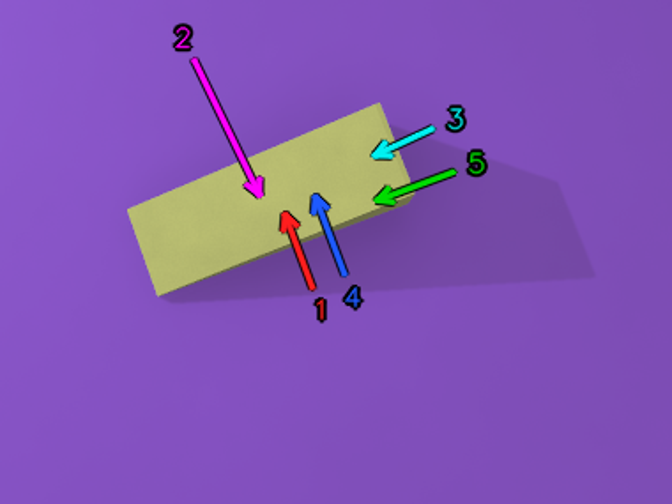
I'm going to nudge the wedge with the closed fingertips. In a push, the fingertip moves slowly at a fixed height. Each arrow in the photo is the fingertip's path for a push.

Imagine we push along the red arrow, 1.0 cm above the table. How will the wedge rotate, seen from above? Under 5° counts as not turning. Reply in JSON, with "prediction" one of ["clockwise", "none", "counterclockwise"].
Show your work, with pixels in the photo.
The push goes from (312, 287) to (285, 214).
In the photo, it goes mostly up.
The center of mass is at (301, 190).
The push's line passes left of the center of mass.
Pushing up, left of the center of mass, turns it clockwise.
Answer: {"prediction": "clockwise"}
